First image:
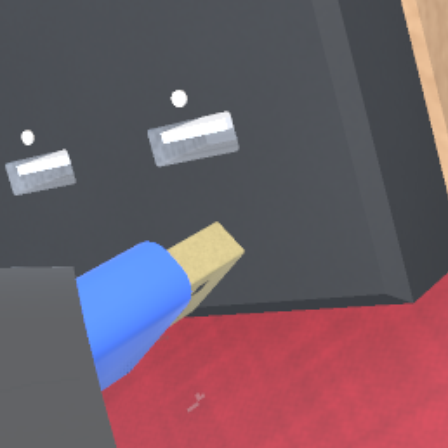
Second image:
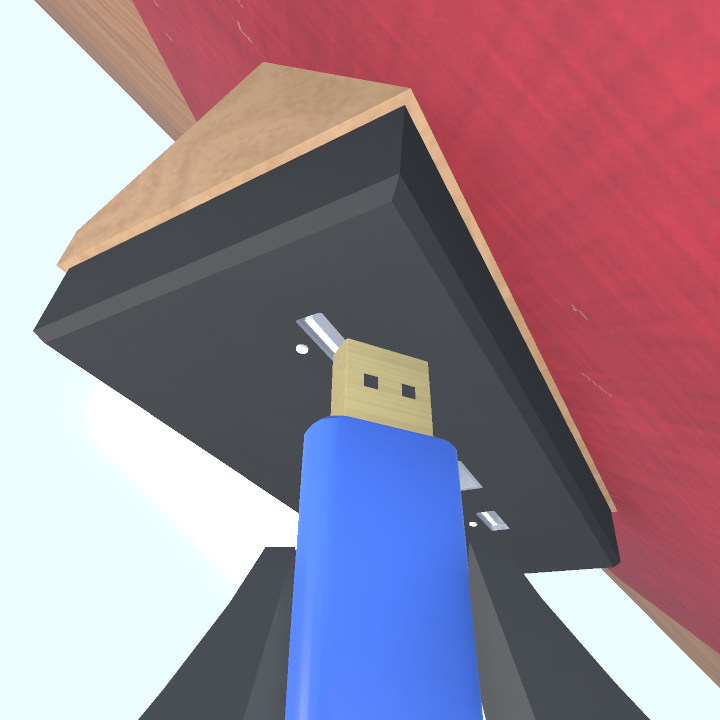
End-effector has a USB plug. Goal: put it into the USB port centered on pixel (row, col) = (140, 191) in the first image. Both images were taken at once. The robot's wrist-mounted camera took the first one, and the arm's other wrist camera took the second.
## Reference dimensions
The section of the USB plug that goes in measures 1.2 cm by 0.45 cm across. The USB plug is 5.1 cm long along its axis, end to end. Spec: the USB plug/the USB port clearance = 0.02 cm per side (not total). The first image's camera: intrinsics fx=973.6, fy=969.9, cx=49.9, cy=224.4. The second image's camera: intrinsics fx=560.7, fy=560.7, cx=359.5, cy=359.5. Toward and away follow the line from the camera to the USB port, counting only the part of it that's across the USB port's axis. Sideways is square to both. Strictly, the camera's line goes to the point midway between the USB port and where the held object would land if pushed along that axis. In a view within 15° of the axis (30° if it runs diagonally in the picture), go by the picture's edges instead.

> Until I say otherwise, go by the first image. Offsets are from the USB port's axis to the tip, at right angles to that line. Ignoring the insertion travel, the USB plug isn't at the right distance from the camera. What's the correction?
Move it farther from the camera.

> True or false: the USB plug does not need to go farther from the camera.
False

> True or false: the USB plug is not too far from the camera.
True

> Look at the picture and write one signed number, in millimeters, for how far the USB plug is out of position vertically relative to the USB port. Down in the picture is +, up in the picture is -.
+13.9 mm

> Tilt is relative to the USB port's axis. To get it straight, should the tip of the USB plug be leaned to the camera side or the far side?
Lean it 5.3° to the far side.

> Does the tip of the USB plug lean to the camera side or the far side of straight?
It leans to the camera side, by 5.3°.

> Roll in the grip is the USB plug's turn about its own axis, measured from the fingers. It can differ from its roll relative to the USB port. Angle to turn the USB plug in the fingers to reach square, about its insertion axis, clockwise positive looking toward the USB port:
-28.5°

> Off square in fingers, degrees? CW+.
+28.5°

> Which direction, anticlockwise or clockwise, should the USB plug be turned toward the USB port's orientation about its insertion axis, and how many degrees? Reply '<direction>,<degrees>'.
clockwise,34.2
